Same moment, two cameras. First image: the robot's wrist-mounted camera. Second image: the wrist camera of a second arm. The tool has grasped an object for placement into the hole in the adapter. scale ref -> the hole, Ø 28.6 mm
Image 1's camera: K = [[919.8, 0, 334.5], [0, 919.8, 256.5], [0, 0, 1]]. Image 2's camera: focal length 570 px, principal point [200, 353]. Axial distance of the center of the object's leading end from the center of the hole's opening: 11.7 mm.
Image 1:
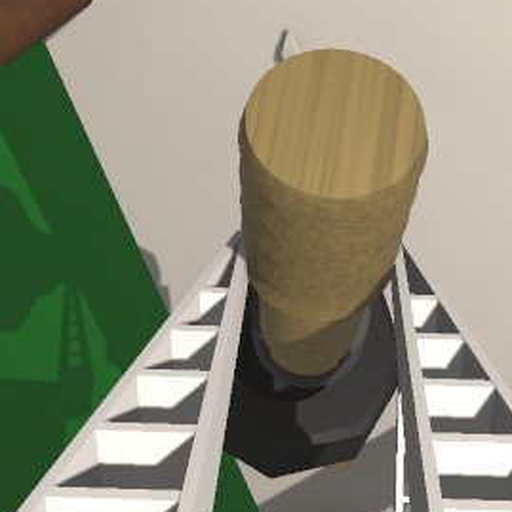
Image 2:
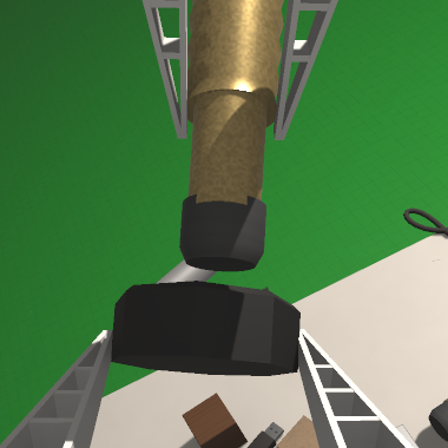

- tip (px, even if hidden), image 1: [307, 341]
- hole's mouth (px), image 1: [285, 352]
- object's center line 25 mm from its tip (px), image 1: [312, 301]
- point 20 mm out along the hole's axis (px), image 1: [288, 319]
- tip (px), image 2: [220, 264]
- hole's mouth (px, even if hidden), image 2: [202, 299]
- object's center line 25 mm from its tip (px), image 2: [225, 190]
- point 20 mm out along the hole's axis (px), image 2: [206, 241]
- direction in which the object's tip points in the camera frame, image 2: [-0.06, 1.00, -0.05]
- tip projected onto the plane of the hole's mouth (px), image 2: [218, 299]
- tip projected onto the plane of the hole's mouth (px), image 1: [305, 360]

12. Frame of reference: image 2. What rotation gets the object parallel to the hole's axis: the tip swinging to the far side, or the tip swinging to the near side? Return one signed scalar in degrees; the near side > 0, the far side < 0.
3.9

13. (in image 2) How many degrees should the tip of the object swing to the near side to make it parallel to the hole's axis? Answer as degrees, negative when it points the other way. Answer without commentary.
3.9

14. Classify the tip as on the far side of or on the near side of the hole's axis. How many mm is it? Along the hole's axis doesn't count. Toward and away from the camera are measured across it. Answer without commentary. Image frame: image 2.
near side, 2 mm

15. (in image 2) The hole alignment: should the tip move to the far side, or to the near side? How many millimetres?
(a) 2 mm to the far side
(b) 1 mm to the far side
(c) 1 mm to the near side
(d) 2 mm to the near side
a

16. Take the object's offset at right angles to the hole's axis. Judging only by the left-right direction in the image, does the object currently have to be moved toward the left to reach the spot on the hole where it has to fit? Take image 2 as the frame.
Yes

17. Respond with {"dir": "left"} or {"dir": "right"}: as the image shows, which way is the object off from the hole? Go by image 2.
{"dir": "right"}
